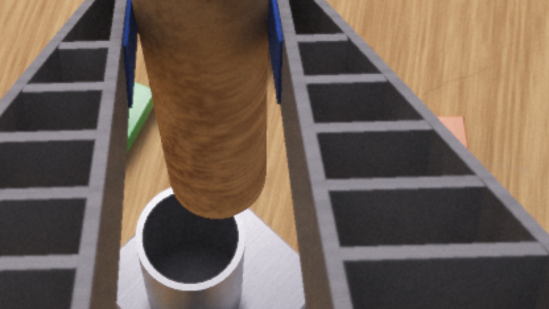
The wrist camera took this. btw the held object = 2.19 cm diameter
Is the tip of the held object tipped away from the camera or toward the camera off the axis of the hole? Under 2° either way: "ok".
ok

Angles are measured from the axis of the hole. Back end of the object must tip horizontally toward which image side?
Right

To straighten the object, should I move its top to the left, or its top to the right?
Top to the right

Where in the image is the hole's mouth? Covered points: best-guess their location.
(190,235)

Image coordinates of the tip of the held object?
(217,175)

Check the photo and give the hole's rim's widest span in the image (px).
97 px

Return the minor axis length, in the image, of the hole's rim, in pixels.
93 px

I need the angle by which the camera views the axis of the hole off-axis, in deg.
20.0°

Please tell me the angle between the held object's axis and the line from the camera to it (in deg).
23.4°

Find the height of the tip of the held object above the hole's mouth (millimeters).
37.5 mm

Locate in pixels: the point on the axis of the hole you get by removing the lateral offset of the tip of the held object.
(185,177)

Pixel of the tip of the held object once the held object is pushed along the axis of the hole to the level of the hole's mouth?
(218,234)
